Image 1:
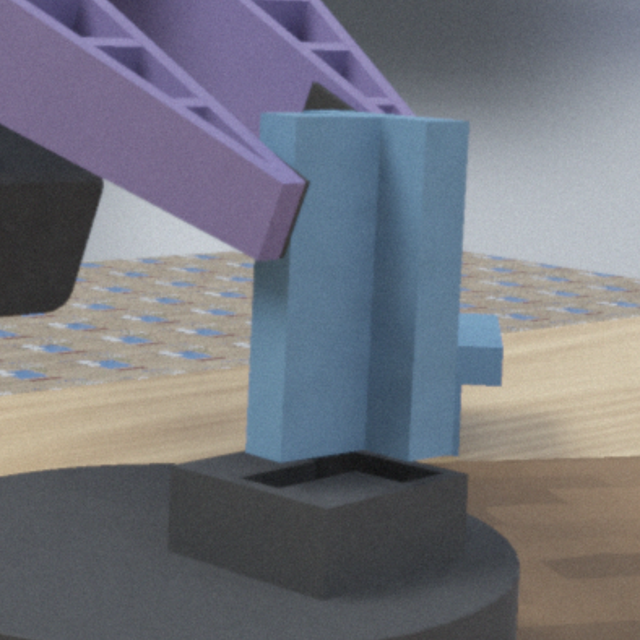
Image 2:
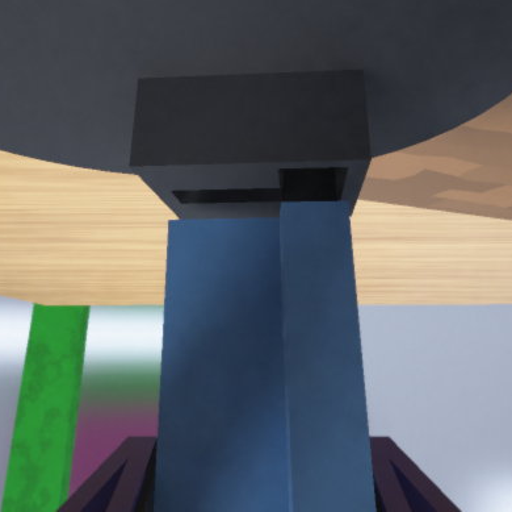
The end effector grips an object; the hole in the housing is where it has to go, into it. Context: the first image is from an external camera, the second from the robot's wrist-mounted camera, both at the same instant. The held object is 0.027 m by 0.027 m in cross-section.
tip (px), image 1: (328, 447)
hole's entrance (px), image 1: (319, 469)
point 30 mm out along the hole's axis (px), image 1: (327, 279)
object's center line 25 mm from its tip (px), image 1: (335, 287)
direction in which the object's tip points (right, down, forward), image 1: [-0.05, 1.00, 0.08]
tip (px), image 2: (254, 223)
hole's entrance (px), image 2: (258, 195)
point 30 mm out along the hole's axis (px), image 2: (258, 403)
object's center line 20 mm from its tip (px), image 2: (256, 357)
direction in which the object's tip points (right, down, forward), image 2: [-0.02, -0.91, 0.40]
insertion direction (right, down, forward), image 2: [0.00, -0.92, 0.40]
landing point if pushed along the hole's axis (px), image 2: (254, 199)
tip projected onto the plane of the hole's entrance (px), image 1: (327, 473)
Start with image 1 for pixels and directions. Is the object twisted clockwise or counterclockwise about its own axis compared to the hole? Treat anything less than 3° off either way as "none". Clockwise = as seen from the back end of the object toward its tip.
clockwise
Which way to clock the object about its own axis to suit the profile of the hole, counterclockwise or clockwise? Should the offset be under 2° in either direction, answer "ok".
counterclockwise
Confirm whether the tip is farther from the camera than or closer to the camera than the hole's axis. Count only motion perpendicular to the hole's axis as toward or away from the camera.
closer
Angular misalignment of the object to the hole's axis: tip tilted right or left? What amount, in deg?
1° left
